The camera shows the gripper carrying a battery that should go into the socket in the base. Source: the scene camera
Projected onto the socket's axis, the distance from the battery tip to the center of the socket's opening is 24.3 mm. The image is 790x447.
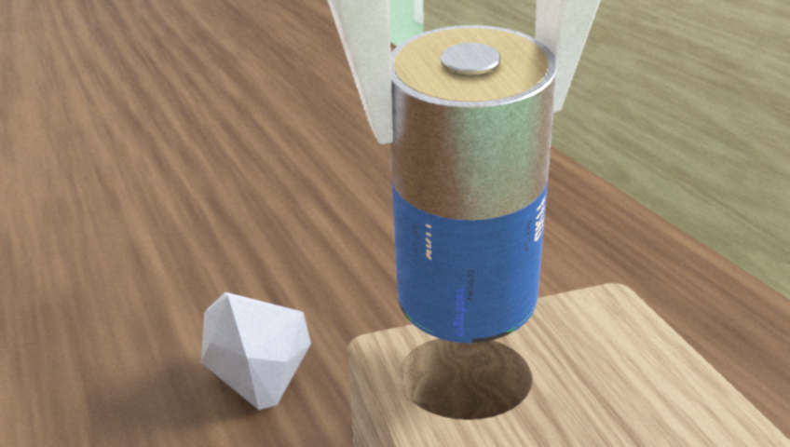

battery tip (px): [467, 293]
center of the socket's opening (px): [464, 374]
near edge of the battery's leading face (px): [465, 344]
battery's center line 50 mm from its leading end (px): [469, 110]
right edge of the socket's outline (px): [532, 377]
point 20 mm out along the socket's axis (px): [466, 308]
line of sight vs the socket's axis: 52°
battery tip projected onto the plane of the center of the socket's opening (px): [465, 375]

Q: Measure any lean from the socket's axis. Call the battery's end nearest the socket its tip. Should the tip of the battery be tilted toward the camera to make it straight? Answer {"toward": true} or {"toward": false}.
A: {"toward": true}

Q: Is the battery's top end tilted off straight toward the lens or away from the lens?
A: Toward the lens, 10 degrees.
